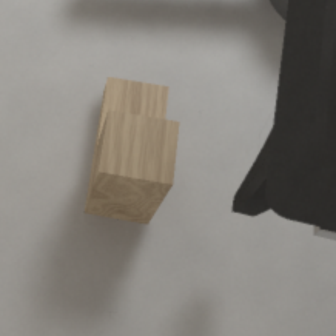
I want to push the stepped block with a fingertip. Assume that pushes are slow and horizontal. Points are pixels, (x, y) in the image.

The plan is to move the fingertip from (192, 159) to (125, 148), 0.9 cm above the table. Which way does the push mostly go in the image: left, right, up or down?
left

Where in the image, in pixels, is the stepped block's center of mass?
(129, 155)

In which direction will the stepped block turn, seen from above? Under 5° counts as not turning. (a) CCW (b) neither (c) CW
a
